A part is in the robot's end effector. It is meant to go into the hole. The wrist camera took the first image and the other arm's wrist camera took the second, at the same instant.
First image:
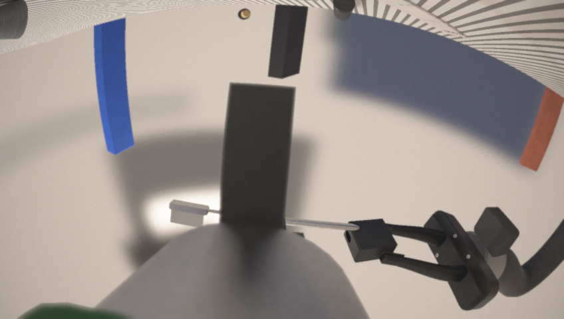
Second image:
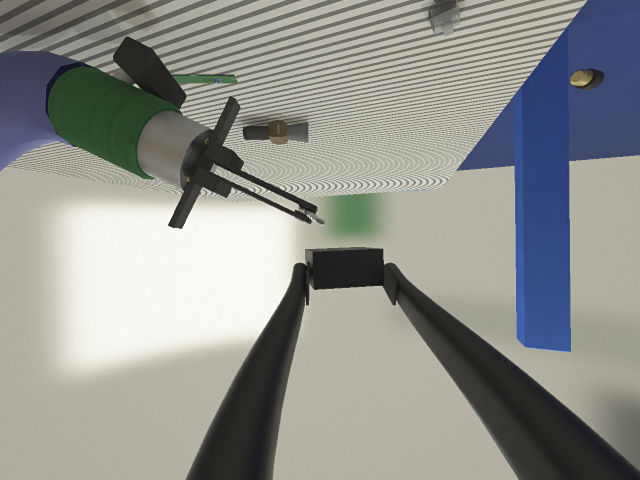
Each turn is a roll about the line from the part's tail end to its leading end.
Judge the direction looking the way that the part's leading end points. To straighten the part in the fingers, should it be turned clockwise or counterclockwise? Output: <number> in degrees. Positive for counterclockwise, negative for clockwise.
0
